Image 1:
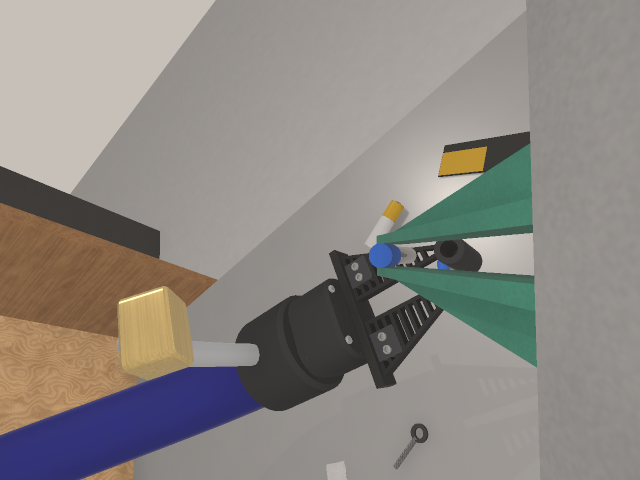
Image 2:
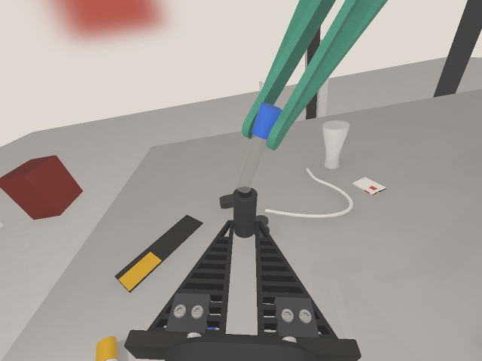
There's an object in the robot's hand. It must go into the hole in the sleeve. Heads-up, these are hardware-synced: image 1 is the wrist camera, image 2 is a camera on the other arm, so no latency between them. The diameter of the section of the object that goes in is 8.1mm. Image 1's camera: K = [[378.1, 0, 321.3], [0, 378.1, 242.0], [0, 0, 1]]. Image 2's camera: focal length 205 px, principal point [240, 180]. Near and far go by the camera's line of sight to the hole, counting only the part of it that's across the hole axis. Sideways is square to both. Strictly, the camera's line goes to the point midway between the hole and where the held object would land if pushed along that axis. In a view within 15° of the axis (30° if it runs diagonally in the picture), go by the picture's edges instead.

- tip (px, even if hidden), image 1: [408, 255]
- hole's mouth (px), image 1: [448, 248]
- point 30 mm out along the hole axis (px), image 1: [426, 234]
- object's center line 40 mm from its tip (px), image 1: [384, 255]
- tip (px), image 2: [242, 188]
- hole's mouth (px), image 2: [245, 193]
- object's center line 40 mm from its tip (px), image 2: [267, 117]
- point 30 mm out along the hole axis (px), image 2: [246, 151]
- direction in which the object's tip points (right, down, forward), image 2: [-0.28, 0.82, 0.51]
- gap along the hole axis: 15.4 mm
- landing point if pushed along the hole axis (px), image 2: [242, 209]
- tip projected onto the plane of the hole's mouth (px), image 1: [420, 261]
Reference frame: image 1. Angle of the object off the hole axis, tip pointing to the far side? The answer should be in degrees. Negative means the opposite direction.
14.6
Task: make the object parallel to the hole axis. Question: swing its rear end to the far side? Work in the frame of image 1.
yes
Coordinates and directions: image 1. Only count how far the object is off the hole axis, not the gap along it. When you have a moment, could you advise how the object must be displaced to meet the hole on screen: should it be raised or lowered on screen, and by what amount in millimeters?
Raised, 12.9 mm
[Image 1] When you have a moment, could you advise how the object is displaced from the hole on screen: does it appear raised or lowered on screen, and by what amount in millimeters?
Lowered, 12.9 mm
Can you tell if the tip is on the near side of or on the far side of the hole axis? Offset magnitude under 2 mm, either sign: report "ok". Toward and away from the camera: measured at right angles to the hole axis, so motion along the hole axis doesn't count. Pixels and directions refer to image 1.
far side
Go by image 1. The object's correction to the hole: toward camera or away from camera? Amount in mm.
Toward camera, 9.5 mm.
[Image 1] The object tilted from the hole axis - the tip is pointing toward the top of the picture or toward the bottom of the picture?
up
